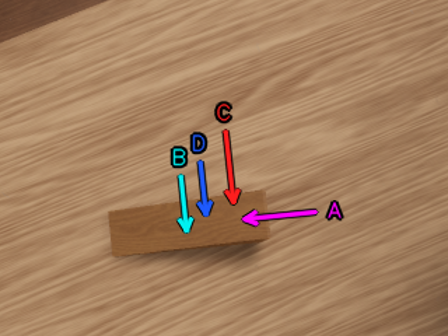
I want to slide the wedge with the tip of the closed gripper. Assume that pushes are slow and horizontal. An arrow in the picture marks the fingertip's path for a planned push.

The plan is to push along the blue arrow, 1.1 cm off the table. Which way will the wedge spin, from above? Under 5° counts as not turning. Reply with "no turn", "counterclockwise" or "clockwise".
no turn
